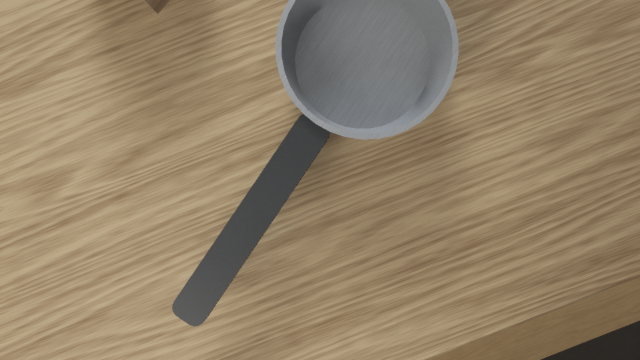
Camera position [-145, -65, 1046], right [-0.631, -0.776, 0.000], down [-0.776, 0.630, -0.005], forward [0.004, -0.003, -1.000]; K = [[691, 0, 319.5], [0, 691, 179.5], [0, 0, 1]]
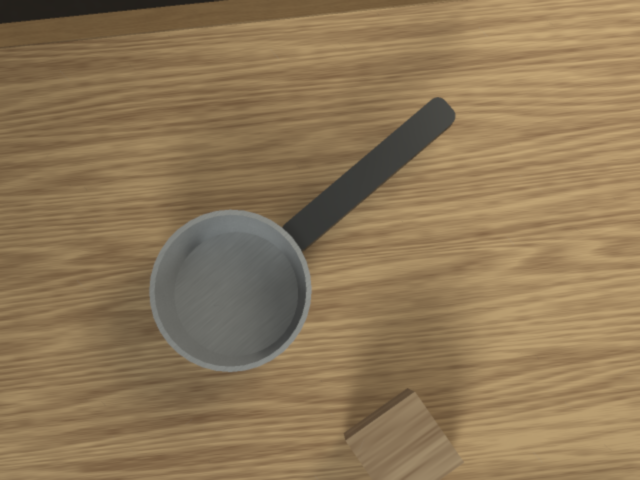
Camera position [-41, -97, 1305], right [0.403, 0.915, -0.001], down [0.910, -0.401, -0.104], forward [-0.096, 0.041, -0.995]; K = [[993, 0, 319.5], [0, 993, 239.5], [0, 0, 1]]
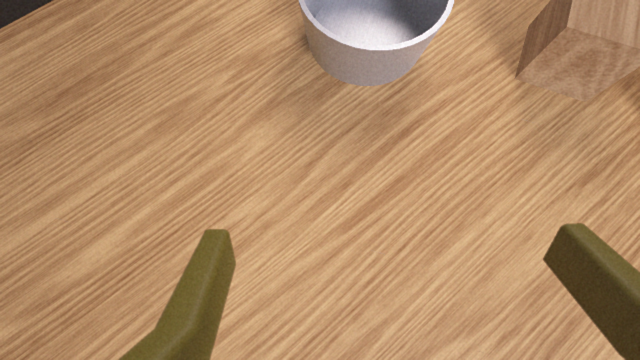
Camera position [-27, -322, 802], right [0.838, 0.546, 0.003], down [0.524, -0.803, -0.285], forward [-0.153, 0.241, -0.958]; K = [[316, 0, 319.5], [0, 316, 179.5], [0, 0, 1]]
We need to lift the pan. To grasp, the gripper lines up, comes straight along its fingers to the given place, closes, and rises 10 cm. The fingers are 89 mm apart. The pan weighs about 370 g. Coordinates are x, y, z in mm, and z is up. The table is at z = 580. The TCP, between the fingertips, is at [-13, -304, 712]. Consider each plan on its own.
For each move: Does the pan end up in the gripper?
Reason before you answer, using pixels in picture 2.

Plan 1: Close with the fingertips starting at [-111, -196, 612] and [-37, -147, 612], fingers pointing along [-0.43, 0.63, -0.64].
Open fingertips: [150, 309] and [257, 378]
Their height above the table: 32 mm
Way in: clear.
The fingers overlap it by 22 mm from their tips.
They meet a corner or a slope.
That's too steep for friction to hold.
Answer: No.

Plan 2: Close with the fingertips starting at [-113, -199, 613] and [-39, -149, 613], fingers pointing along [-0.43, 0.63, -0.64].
Open fingertips: [145, 308] and [253, 377]
Their height above the table: 33 mm
Way in: clear.
The fingers overlap it by 21 mm from their tips.
They meet a corner or a slope.
That's too steep for friction to hold.
Answer: No.
